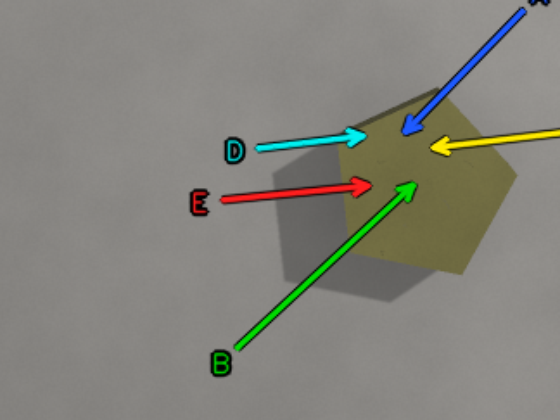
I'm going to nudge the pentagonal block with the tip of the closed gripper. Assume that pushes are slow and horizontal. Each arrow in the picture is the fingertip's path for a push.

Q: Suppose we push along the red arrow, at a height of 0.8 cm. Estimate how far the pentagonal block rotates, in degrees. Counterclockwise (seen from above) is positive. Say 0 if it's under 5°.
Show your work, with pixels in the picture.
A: The push goes from [223, 199] to [368, 185].
In the picture, it goes mostly right.
The center of mass is at [420, 180].
The push's line passes through the center of mass.
Pushing right, through the center of mass, slides it with almost no turn.
Answer: 0
